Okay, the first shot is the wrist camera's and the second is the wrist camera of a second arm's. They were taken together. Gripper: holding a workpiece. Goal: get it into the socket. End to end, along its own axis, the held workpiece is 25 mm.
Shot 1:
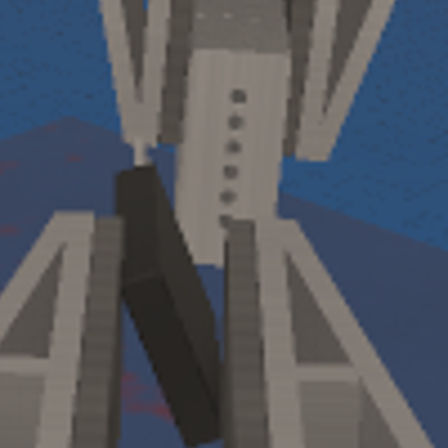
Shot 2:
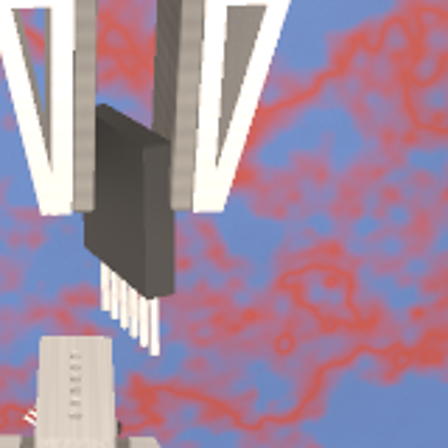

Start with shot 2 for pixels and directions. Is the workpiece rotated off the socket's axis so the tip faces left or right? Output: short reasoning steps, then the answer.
Tip at (129, 330)
20 mm back along its center line: (125, 169)
If it were straight, that would be at (135, 173)
The difference has a component of 10.1 px left
At about 9.16 px/mm, that's 10.1 / 9.16 = 1.1 mm
Its tail end leans asin(1.1 / 20) = 3° that way, so its tip points right
Final answer: Right
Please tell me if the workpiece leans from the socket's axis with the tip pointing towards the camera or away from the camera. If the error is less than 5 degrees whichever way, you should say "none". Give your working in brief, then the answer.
If it were straight, the workpiece would be seen about 59° from end-on
It's seen about 62° from end-on
Its tail end leans 62 - 59 = 3° away from the camera, so its tip points towards the camera
Final answer: none
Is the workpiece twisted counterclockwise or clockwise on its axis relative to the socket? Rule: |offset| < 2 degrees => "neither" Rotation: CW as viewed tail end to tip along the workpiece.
Counterclockwise
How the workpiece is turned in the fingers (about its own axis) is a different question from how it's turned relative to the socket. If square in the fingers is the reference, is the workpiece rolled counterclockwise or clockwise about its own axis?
Counterclockwise
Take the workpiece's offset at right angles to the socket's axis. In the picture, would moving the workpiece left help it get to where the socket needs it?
Yes
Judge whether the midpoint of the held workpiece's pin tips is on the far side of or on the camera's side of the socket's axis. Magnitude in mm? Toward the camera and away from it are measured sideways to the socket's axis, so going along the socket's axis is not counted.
1.6 mm to the far side
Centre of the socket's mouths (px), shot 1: (232, 160)
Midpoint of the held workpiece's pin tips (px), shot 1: (162, 199)
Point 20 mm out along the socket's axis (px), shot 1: (237, 262)
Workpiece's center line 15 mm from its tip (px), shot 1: (168, 290)
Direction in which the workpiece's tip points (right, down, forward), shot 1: [-0.02, -0.36, 0.93]
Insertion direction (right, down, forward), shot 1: [0.03, -0.30, 0.95]
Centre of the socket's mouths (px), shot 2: (75, 383)
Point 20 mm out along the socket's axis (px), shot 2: (77, 233)
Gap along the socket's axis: 6.6 mm
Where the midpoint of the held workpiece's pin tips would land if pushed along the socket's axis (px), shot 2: (127, 378)
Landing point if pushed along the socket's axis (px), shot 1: (163, 168)
